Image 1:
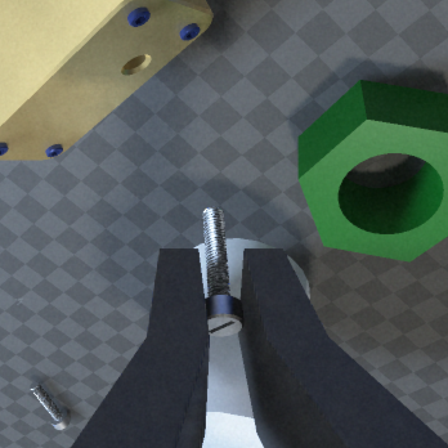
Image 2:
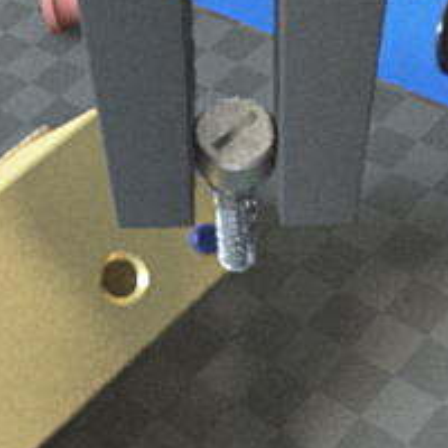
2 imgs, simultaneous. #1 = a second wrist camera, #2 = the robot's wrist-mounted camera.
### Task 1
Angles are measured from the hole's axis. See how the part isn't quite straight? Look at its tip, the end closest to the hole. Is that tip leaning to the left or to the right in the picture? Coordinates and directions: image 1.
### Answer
Right

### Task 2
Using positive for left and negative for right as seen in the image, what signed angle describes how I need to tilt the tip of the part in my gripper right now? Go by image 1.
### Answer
18.3°

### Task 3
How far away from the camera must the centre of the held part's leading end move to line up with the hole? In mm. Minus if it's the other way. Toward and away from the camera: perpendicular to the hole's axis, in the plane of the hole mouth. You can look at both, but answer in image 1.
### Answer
0.0

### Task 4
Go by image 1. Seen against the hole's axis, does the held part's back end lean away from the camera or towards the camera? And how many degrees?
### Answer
28.4 degrees towards

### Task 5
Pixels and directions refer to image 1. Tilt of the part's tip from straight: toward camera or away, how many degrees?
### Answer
Away, 28.4°

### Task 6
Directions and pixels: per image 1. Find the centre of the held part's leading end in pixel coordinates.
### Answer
(213, 212)

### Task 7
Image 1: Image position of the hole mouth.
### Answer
(136, 65)

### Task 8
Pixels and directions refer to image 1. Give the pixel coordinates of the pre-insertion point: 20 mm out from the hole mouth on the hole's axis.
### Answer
(180, 149)

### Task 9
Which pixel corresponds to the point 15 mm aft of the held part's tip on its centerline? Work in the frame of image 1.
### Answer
(218, 280)

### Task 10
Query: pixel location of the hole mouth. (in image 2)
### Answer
(122, 277)

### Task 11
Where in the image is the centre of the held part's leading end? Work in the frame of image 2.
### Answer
(237, 254)

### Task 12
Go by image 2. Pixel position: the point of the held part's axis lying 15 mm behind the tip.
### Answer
(236, 182)

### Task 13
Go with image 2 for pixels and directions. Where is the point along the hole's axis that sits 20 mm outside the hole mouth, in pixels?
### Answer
(184, 265)

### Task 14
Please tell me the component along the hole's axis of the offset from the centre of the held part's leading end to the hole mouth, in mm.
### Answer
34.2

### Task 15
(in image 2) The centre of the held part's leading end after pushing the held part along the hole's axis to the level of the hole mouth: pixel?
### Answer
(122, 277)

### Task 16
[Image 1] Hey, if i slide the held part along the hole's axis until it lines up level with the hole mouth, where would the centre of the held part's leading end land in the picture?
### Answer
(136, 65)

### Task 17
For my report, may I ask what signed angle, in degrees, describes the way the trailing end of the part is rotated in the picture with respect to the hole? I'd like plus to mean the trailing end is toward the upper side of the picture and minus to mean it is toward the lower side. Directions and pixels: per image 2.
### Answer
+26.7°
